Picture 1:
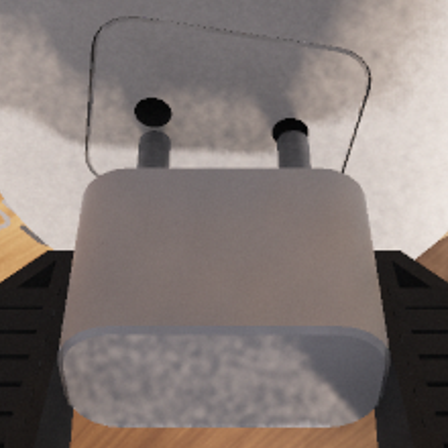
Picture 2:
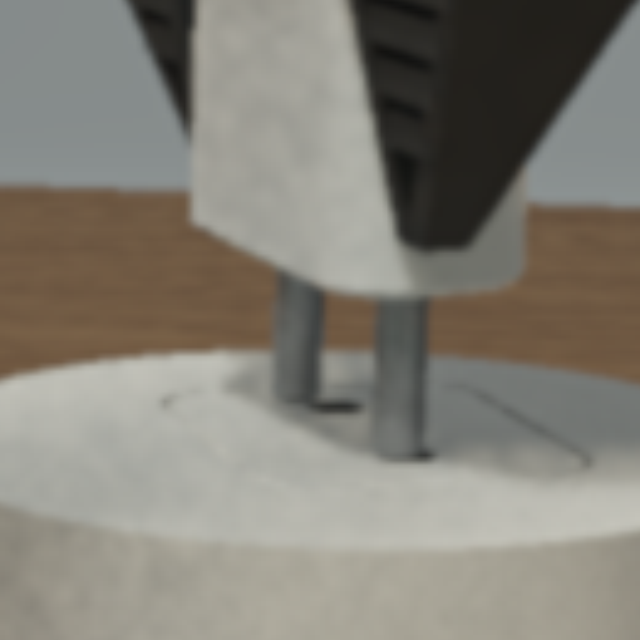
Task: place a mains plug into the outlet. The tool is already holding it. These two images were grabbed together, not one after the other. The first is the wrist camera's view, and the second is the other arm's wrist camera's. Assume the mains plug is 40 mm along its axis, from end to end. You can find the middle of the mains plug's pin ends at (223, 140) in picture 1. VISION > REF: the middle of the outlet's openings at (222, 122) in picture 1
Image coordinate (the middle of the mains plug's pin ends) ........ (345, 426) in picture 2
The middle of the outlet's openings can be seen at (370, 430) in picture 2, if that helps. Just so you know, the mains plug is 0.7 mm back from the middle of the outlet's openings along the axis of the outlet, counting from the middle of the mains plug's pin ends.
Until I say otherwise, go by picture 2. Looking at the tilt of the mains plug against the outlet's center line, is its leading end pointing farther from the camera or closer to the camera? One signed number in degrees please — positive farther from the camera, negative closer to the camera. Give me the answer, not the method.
3
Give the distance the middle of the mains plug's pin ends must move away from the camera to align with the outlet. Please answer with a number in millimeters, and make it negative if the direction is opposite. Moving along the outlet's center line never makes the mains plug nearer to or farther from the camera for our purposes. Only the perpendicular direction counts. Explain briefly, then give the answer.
Picture 2: leading end at (345, 426), outlet at (370, 430)
Picture 1: leading end at (223, 140), outlet at (222, 122)
Let g be the gap along the axis, d the offset away from picture 2's camera, and s the offset to the right in picture 2
s ≈ -2.1 mm
In picture 2 it looks 0.3 mm out along the axis: 0.98 g + 0.22 d = 0.3
In picture 1 it looks 0.5 mm across the axis (right is positive): -0.92 d + 0.4 s = 0.5
Solving: g = 0.6 mm, d = -1.5 mm
Answer: 1.5
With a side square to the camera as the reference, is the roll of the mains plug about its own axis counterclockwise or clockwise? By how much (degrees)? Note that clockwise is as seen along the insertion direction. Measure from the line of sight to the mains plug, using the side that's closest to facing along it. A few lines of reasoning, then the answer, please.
Across its leading end, its midline runs from (323, 428) to (367, 423)
Square to the camera, that would run from (320, 425) to (370, 426)
So it's rolled about 27° counterclockwise
Answer: 27 deg counterclockwise
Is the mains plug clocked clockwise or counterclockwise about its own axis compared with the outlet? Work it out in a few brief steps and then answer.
Across its leading end, its midline runs from (323, 428) to (367, 423)
Matched to the outlet, that would run from (321, 427) to (368, 424)
So it's rolled about 8° counterclockwise
Answer: Counterclockwise
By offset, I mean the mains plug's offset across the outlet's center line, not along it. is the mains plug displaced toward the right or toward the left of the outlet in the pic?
toward the left
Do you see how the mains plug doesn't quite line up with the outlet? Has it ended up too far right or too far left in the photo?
It's ended up too far left.
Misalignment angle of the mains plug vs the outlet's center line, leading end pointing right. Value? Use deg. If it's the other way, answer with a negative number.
0
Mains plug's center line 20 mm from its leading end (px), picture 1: (223, 245)
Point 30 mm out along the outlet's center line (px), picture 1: (209, 286)
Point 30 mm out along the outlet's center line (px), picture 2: (380, 80)
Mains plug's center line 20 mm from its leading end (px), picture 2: (353, 194)
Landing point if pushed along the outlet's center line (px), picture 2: (345, 434)
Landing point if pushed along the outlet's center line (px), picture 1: (224, 137)
